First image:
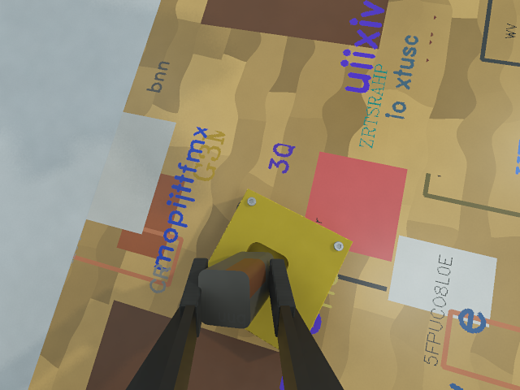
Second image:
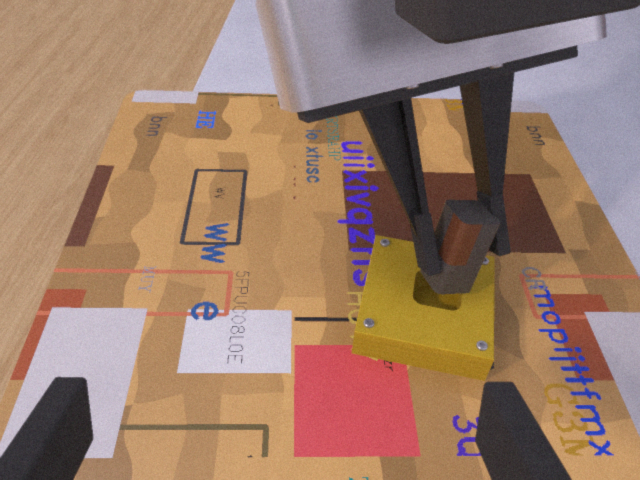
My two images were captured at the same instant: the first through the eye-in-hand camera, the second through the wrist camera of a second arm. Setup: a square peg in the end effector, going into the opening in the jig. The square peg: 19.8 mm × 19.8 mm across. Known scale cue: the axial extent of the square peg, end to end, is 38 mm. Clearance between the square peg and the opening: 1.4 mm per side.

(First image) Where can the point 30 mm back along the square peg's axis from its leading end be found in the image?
x=232, y=291

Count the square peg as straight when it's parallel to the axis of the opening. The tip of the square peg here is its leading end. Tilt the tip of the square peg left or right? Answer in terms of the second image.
Right

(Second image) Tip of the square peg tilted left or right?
Left

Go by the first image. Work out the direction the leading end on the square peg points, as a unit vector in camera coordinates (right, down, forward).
[0.29, 0.03, 0.96]

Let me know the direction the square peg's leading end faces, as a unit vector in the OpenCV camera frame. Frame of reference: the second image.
[-0.20, 0.81, 0.55]

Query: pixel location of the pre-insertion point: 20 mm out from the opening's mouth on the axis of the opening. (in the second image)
x=446, y=260

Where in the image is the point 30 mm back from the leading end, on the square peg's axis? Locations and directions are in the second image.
x=466, y=227

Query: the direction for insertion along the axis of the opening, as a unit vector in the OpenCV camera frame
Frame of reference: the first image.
[0.10, 0.16, 0.98]

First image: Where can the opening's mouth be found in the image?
x=261, y=269

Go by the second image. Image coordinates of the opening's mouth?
x=437, y=289

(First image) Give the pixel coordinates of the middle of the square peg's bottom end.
x=254, y=272

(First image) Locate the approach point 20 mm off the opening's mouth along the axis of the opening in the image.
x=258, y=273

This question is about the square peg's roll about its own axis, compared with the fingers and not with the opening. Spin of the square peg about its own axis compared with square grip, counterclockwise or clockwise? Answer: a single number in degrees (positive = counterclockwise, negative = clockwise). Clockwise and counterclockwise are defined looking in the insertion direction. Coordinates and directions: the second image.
3

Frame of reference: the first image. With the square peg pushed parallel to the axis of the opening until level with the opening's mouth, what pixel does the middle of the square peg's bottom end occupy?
x=255, y=270

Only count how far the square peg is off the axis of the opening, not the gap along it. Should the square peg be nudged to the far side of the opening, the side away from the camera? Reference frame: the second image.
No

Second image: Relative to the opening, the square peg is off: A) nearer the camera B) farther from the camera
B

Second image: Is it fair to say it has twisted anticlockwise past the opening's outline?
Yes

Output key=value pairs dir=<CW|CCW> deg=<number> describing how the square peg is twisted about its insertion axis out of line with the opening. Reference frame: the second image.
dir=CCW deg=28

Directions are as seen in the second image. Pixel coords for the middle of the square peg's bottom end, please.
x=445, y=280

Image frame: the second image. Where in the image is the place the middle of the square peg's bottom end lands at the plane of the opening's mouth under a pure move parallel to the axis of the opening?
x=443, y=286

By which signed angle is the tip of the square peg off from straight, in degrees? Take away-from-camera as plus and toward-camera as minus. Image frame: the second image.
-13°

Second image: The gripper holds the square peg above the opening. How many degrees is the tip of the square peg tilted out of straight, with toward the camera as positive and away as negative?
+13°
